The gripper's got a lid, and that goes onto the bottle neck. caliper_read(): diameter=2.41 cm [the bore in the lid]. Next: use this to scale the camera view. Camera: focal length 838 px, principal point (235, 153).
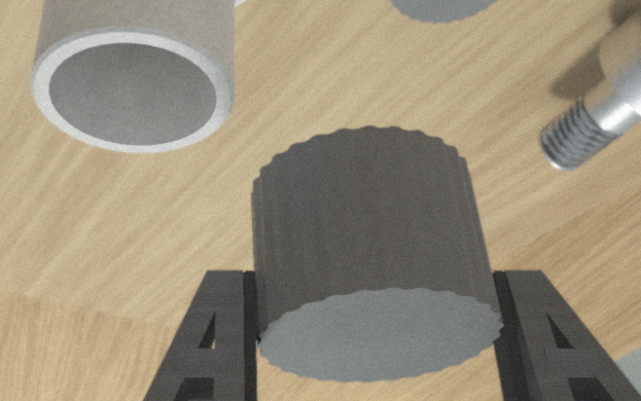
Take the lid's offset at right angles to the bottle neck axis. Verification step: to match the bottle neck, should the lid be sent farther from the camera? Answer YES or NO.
NO
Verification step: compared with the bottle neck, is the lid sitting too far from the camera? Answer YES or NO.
YES
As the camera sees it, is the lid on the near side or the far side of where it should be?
the far side
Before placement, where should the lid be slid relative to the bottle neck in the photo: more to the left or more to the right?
It should be slid more to the left.
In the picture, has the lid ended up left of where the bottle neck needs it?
No
